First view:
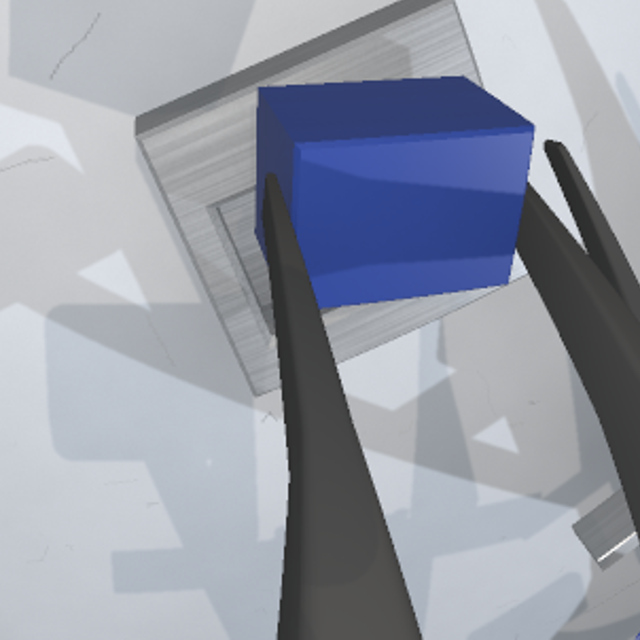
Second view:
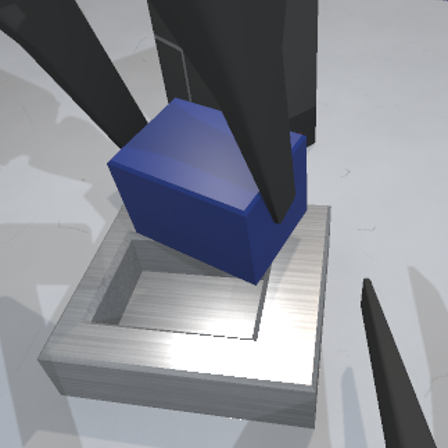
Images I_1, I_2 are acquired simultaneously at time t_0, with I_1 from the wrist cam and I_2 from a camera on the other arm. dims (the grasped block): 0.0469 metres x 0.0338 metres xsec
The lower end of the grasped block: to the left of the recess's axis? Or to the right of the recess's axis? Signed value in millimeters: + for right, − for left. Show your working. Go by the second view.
Leading end at (221, 223), recess at (184, 279)
Gap along the axis ≈ 7.1 mm
Pushed straight in, it lands at (224, 238)
Its miss has a component of 47.1 px right
Scale that way ≈ 3.01 px/mm
Offset = 47.1 / 3.01 = 15.6 mm
Answer: 15.6

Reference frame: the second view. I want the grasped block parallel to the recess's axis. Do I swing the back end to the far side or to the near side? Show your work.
Leading end at (221, 223)
30 mm back along its center line: (207, 155)
If it were straight, that would be at (210, 147)
The difference has a component of 7.3 px to the near side
At about 1.88 px/mm, that's 7.3 / 1.88 = 3.9 mm
Its back end leans asin(3.9 / 30) = 7° that way, so its leading end points to the far side
Answer: Far side

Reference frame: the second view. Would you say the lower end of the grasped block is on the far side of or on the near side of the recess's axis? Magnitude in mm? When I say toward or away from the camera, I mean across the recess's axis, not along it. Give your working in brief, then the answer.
The second view: leading end at (221, 223), recess at (184, 279)
The first view: leading end at (359, 153), recess at (344, 236)
Let g be the gap along the axis, d the offset away from the second view's camera, and s the offset to the right in the second view
s ≈ 15.7 mm
In the second view it looks 15.1 mm out along the axis: 0.69 g + 0.72 d - 0.05 s = 15.1
In the first view it looks -12.8 mm out along the axis: 0.44 g - 0.89 d - 0.15 s = -12.8
Solving: g = 7.1 mm, d = 15.3 mm
Answer: 15.3 mm to the far side

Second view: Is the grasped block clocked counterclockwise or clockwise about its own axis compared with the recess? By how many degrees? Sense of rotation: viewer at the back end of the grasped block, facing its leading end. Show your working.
Across its leading end, its midline runs from (168, 202) to (280, 246)
Matched to the recess, that would run from (158, 219) to (288, 227)
So it's rolled about 22° clockwise
Answer: 22° clockwise
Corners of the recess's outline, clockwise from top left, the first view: (216, 210), (415, 122), (458, 257), (272, 340)
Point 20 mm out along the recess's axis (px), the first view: (366, 270)
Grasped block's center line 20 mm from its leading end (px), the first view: (391, 192)
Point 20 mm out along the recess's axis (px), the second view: (172, 233)
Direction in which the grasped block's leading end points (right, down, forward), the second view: [0.10, 0.62, 0.78]
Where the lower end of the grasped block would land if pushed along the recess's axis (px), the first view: (351, 145)
